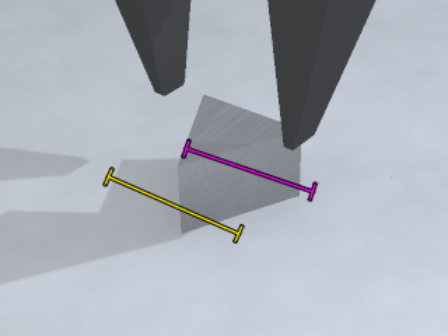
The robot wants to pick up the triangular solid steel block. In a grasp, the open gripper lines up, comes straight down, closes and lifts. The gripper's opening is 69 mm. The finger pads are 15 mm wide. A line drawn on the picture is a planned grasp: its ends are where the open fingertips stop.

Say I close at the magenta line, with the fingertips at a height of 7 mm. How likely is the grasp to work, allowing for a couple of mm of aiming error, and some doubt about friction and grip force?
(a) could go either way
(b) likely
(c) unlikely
b
